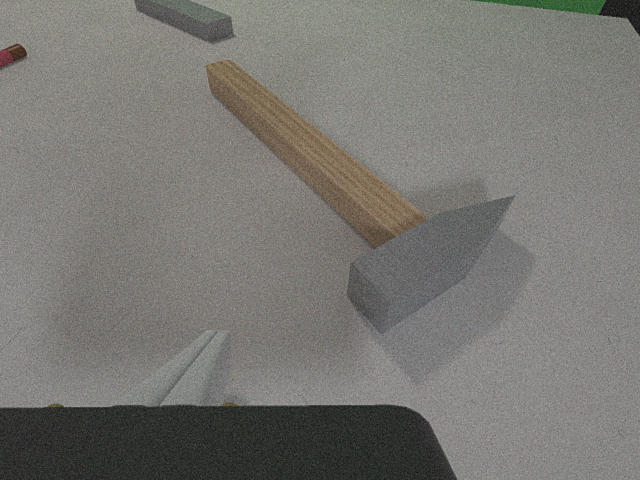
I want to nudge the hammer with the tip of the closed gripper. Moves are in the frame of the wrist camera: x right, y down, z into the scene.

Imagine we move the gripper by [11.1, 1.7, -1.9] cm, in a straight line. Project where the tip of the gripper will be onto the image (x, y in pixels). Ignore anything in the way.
[555, 420]

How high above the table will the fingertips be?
1.8 cm

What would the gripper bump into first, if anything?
Nothing

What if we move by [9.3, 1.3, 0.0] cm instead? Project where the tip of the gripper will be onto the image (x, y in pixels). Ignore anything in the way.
[474, 384]

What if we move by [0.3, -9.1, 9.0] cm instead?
[262, 154]
